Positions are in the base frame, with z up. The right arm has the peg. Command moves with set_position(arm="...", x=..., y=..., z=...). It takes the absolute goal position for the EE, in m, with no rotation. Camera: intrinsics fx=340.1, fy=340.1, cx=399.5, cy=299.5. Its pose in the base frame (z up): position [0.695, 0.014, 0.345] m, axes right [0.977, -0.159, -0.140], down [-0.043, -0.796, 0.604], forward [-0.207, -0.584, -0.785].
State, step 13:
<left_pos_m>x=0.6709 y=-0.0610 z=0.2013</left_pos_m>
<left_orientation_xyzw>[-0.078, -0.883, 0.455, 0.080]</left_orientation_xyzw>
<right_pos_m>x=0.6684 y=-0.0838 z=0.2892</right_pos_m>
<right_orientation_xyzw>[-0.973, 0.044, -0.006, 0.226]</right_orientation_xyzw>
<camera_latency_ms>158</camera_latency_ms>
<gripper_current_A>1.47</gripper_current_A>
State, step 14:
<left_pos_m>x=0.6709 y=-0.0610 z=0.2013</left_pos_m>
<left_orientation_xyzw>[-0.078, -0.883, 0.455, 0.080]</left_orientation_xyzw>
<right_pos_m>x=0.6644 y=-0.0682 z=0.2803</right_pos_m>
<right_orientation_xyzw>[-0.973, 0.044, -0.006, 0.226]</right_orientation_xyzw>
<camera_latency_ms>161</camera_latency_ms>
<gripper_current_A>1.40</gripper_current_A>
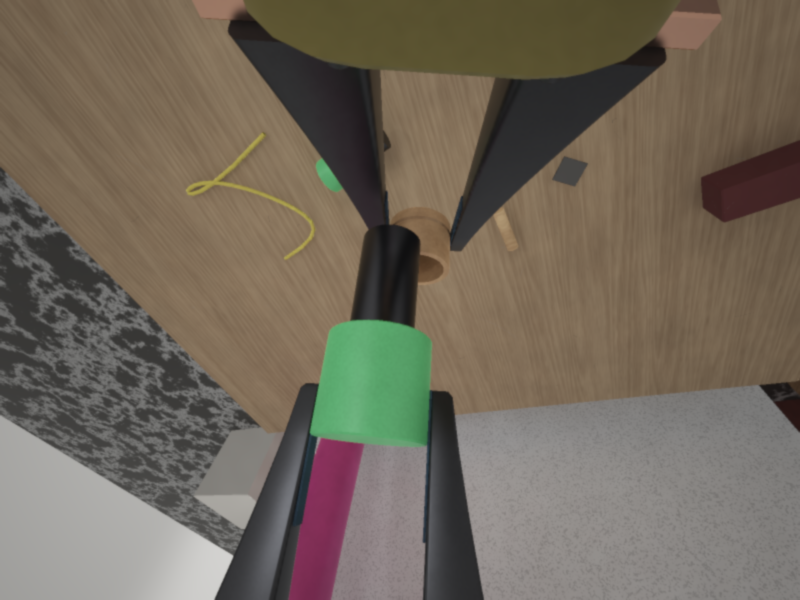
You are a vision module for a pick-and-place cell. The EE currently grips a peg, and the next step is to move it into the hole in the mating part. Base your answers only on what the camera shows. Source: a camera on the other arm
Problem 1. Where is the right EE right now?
x=0.6644 y=-0.0682 z=0.2803
